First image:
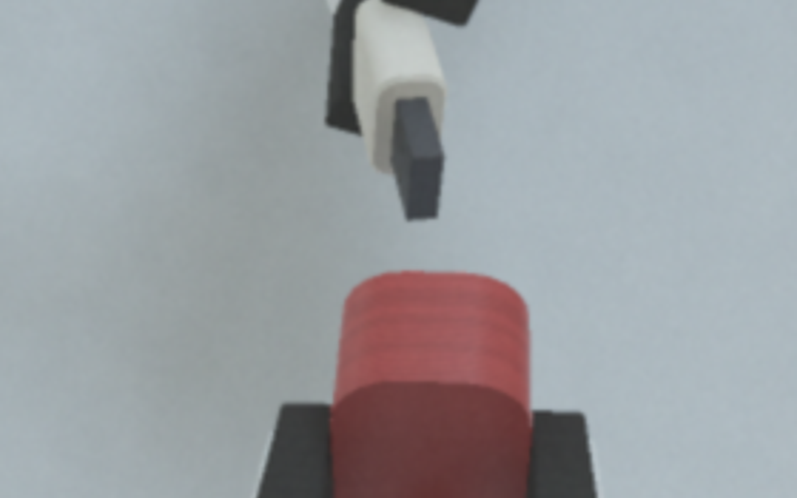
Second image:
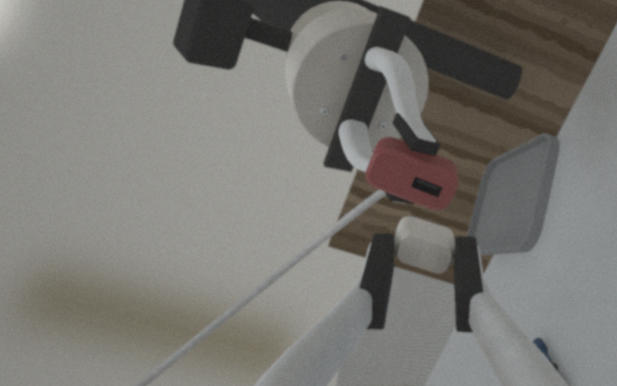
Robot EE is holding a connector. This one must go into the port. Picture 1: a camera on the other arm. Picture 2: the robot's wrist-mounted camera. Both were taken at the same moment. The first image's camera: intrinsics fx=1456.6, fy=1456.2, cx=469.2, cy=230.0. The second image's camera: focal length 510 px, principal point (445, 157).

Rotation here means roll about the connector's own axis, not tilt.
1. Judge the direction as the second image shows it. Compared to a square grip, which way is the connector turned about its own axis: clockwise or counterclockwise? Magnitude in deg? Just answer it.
clockwise, 17 degrees
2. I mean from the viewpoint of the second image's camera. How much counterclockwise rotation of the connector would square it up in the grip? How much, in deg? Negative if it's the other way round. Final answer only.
17
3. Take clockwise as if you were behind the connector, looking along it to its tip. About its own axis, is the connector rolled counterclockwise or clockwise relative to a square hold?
clockwise
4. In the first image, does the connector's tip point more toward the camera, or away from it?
toward
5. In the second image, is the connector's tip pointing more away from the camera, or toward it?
away
